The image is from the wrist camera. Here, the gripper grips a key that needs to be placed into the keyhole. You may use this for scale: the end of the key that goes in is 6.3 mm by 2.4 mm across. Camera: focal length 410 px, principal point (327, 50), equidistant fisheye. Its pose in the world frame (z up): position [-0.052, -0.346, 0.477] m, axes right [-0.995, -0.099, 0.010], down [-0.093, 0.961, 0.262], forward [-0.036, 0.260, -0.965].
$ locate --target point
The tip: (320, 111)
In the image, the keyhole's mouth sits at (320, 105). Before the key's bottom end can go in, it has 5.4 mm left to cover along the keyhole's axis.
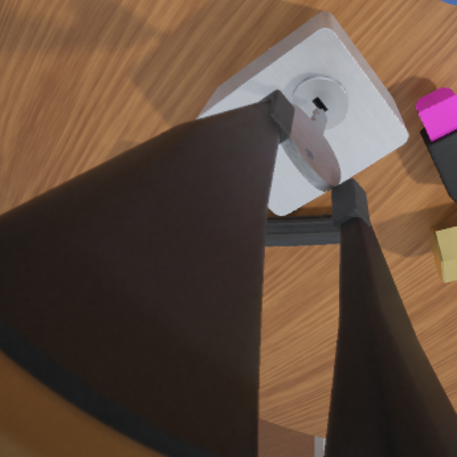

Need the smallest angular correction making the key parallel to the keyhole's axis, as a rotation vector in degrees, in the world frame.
[-6, -6, 0]
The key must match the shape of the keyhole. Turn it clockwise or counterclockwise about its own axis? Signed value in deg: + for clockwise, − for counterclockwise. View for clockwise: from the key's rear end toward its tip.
0
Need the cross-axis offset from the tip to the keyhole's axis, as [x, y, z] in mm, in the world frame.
[0.4, -0.4, 0.0]
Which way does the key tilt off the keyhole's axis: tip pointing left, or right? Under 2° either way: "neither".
Right
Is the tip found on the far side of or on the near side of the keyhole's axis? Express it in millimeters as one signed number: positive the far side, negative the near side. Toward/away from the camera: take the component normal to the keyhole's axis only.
0
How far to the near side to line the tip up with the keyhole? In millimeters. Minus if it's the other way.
0
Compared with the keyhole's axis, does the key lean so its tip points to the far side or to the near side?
Far side
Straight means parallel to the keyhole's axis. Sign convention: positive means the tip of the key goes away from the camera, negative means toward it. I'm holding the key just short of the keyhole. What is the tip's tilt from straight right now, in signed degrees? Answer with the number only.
7
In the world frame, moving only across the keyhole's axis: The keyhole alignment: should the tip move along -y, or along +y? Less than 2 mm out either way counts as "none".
none
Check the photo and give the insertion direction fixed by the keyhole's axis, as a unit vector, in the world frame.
[0.00, 0.00, -1.00]
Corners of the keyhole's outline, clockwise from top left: (311, 100), (317, 96), (328, 109), (322, 113)
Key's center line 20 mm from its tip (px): (314, 129)
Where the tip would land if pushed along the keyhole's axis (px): (320, 106)
